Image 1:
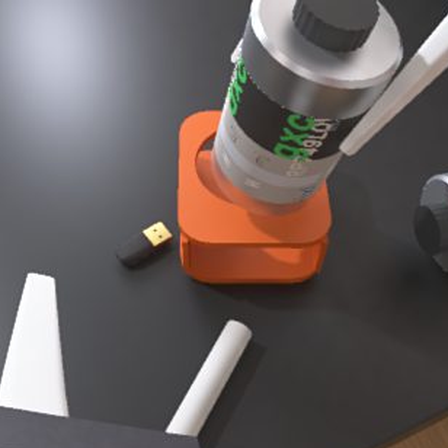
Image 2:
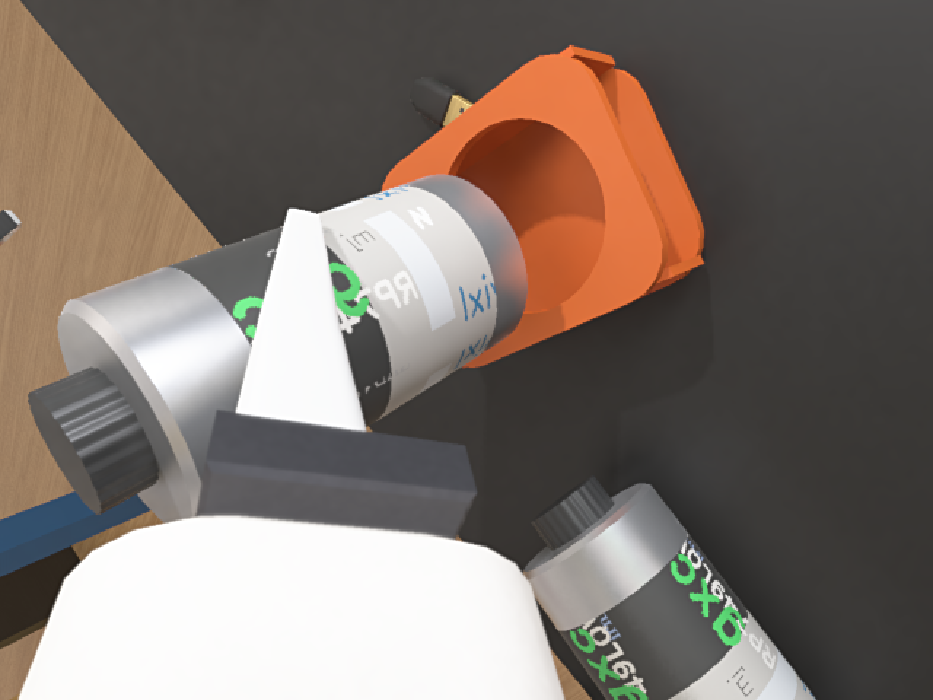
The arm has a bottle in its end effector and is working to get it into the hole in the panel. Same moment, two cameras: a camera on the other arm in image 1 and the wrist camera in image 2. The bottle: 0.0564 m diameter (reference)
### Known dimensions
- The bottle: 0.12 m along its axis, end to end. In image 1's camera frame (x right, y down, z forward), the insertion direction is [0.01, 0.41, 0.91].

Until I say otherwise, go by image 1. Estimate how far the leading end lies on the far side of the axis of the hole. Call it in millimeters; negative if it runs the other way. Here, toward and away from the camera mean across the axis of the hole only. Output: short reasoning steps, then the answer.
Image 1: leading end at (266, 167), hole at (252, 162)
Image 2: leading end at (459, 262), hole at (516, 219)
Let g be the gap along the axis, d the offset away from image 1's camera, and s the offset to the right in image 1
s ≈ 7.6 mm
In image 1 it looks -1.6 mm out along the axis: 0.67 g + 0.74 d - 0.01 s = -1.6
In image 2 it looks 19.4 mm out along the axis: 0.53 g - 0.83 d - 0.17 s = 19.4
Solving: g = 14.8 mm, d = -15.5 mm
Final answer: -15.5
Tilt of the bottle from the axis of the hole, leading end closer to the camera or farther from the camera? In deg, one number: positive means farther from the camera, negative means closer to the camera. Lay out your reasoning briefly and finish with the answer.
Leading end at (266, 167)
50 mm back along its center line: (291, 111)
If it were straight, that would be at (274, 93)
The difference has a component of 13.8 px closer to the camera
At about 1.51 px/mm, that's 13.8 / 1.51 = 9.1 mm
Its back end leans asin(9.1 / 50) = 10° that way, so its leading end points farther from the camera
Final answer: +10
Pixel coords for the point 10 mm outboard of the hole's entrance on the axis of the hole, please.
(253, 150)
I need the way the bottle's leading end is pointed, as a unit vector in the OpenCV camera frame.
[-0.11, 0.22, 0.97]
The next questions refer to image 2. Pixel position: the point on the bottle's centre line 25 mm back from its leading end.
(403, 289)
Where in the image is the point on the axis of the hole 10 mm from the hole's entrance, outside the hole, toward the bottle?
(499, 222)
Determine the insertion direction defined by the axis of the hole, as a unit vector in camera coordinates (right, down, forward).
[0.58, -0.23, 0.78]
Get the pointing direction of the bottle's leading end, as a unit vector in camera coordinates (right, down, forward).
[0.66, -0.41, 0.63]
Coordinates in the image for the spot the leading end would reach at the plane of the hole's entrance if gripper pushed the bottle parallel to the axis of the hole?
(486, 256)
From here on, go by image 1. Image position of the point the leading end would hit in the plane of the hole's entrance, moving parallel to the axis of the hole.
(264, 186)
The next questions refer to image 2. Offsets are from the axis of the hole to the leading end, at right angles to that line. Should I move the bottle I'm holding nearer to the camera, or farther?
I should move it nearer.
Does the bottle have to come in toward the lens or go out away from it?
in
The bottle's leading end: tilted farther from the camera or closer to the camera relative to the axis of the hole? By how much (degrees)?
9° closer
